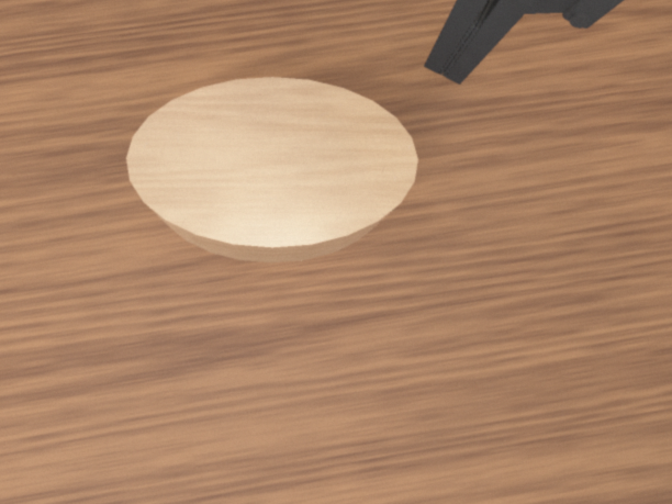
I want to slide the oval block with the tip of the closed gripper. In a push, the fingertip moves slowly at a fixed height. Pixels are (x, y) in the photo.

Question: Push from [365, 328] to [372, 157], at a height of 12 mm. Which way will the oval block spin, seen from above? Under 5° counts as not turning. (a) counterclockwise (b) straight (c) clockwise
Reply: a
